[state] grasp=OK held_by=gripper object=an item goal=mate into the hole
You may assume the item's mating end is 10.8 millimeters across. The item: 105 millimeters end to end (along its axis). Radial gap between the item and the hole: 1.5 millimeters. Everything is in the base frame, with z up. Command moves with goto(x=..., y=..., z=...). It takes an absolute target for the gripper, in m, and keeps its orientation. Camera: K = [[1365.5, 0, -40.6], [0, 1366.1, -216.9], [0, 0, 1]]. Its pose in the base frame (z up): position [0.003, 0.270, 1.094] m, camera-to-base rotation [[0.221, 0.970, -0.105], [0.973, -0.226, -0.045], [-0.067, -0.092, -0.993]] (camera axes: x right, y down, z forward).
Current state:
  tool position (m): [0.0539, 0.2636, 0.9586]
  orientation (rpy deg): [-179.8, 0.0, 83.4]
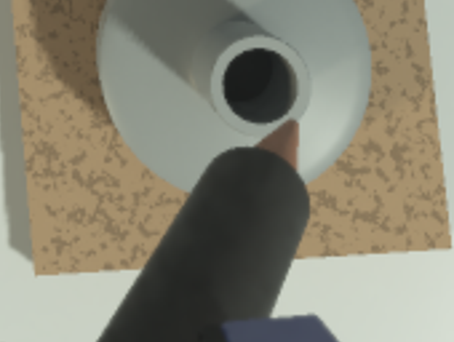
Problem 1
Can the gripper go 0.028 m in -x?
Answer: goto(x=0.0259, y=0.2636, z=0.9586)
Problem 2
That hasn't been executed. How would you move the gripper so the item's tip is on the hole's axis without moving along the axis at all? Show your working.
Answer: Now at [0.0539, 0.2636, 0.9586]
Move by [-0.0005, 0.0015, 0.0000]
x: 0.0539 - 0.0005 = 0.0534
y: 0.2636 + 0.0015 = 0.2651
z: 0.9586 + 0.0000 = 0.9586
Answer: goto(x=0.0534, y=0.2651, z=0.9586)
